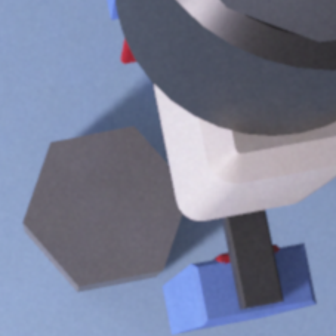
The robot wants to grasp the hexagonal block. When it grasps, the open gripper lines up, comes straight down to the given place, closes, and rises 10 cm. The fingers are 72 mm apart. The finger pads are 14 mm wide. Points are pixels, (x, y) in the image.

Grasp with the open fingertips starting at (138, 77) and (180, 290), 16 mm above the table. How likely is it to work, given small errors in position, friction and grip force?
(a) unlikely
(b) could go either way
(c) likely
a
